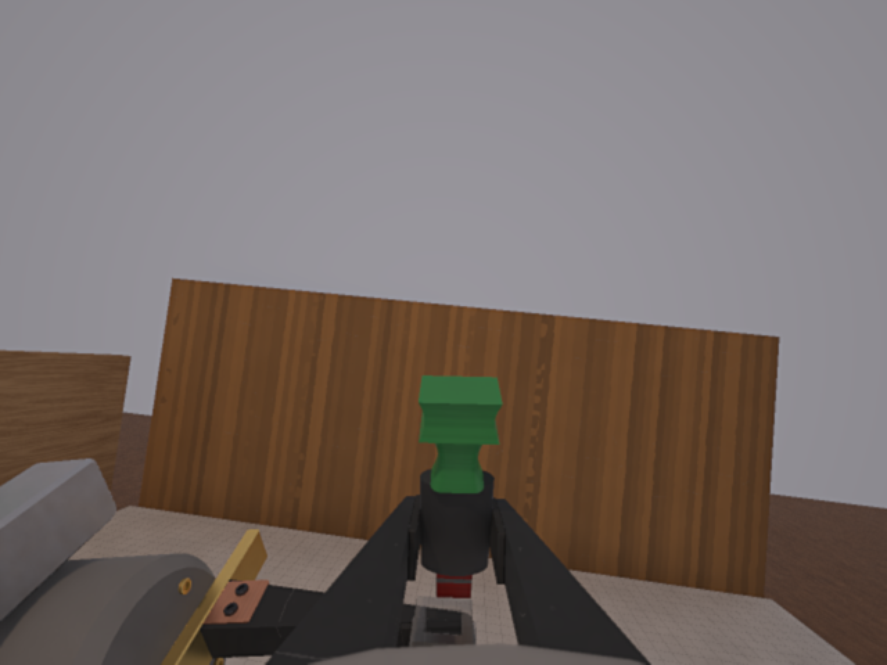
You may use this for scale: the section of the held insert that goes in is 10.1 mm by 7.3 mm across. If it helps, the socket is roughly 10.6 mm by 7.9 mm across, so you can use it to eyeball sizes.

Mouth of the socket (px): (443,619)
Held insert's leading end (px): (453,587)
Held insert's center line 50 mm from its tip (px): (458,445)
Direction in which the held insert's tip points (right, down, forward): [-0.01, 0.93, 0.38]
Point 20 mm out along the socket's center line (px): (445,566)
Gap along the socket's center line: 8 mm
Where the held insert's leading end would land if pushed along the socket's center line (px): (452,606)
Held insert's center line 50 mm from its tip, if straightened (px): (458,439)
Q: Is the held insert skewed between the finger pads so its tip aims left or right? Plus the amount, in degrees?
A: 0 degrees
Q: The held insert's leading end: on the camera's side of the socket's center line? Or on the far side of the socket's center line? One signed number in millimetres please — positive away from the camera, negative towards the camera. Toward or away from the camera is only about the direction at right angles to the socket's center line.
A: 4
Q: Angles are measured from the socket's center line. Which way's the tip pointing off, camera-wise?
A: Away from the camera.
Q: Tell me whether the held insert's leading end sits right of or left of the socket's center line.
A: Right
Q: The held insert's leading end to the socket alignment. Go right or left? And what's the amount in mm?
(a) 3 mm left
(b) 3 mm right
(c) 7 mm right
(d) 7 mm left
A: a
